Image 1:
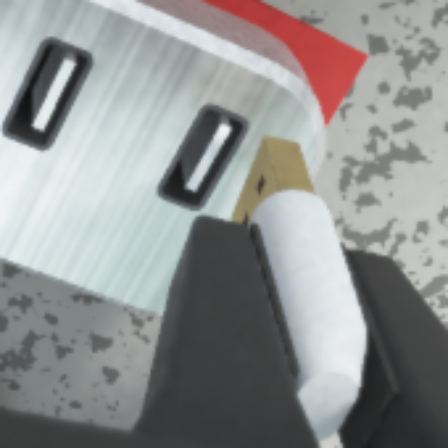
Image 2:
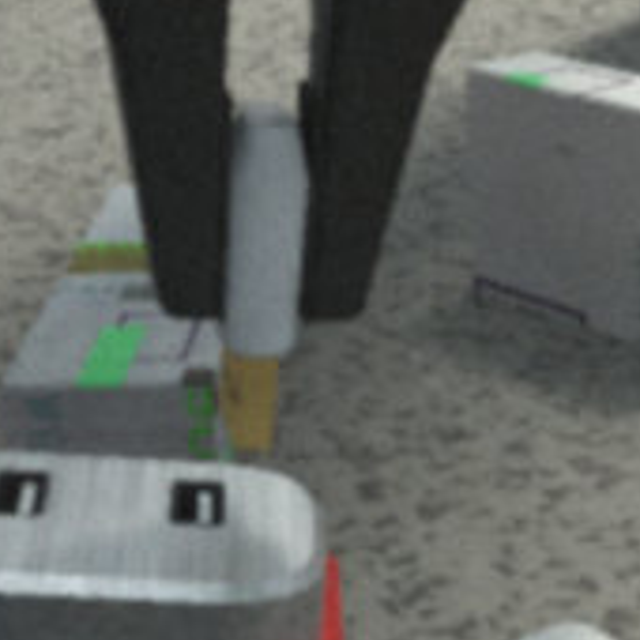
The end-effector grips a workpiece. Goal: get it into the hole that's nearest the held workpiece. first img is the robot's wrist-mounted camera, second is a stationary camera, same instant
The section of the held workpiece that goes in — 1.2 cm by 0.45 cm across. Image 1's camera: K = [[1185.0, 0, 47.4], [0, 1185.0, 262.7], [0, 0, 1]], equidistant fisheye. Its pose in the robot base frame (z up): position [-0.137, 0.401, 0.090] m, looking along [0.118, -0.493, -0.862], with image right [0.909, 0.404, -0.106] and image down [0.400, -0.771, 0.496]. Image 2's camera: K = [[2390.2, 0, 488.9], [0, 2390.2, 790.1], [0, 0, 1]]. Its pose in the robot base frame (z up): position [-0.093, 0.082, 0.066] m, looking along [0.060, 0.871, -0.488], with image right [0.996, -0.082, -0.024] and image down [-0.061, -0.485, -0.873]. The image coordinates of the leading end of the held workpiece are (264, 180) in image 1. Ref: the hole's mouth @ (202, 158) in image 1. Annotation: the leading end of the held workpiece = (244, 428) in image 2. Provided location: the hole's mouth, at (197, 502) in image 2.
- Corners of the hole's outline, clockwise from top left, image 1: (207, 107), (245, 124), (197, 207), (160, 192)
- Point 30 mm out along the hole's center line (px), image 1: (235, 297)
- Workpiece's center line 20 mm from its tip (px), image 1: (291, 287)
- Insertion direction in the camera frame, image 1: [0.00, -0.54, 0.84]
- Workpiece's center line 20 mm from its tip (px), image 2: (256, 268)
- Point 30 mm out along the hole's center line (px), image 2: (206, 253)
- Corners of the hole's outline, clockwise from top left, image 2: (177, 481), (220, 483), (218, 524), (173, 522)
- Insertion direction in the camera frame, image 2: [-0.09, 0.87, 0.48]
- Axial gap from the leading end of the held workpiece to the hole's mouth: 8 mm
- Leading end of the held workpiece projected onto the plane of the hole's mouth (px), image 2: (241, 492)
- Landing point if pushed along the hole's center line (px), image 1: (253, 148)

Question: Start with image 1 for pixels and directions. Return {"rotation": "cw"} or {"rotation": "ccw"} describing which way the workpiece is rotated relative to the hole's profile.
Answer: {"rotation": "ccw"}

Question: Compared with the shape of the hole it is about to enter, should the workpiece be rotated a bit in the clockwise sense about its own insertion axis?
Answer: Yes

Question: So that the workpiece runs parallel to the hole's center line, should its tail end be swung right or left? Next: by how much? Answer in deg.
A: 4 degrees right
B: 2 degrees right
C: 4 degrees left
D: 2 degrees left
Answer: B

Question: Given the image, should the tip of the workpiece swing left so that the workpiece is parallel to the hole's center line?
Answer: Yes

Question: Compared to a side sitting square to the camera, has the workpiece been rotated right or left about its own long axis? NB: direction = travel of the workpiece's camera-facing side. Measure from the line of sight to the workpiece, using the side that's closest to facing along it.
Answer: Right

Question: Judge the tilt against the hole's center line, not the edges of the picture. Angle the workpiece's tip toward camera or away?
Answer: away

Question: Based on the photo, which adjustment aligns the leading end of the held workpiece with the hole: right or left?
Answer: Left

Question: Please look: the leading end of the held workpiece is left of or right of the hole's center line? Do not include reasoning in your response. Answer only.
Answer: Right

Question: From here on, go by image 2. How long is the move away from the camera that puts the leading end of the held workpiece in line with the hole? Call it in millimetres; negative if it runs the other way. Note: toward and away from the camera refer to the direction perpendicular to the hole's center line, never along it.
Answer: -4
